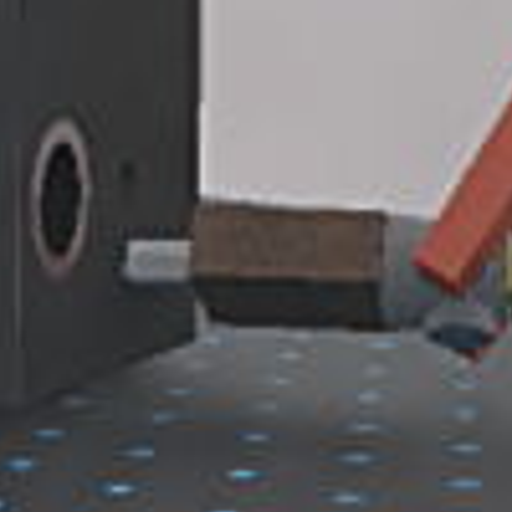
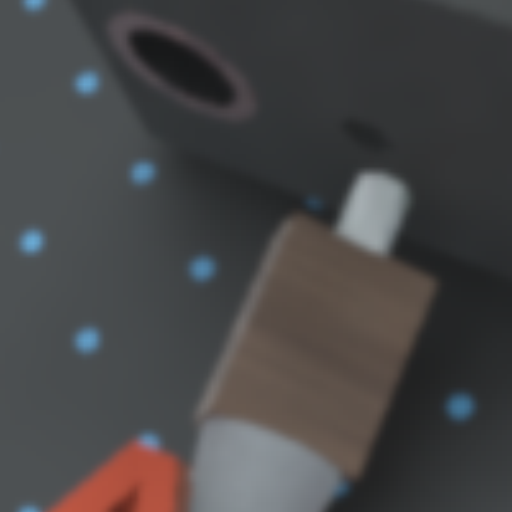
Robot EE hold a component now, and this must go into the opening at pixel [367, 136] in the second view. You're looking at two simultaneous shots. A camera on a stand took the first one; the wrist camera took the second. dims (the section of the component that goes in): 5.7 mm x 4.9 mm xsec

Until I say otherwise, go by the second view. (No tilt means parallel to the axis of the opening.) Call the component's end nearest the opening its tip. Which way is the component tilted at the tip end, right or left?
Left

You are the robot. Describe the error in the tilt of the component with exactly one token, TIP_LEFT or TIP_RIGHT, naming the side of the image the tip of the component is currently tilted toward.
TIP_LEFT

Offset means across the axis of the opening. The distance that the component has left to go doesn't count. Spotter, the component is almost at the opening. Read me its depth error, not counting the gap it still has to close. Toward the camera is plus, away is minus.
-8 mm

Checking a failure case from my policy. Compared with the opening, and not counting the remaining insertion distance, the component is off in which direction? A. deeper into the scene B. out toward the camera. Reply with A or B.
A

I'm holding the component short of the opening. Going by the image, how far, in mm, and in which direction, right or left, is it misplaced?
4 mm, right

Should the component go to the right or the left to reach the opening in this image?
The left

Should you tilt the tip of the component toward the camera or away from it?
toward

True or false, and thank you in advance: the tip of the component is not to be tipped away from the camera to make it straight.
True

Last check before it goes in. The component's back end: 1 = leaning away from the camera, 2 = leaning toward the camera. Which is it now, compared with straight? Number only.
2
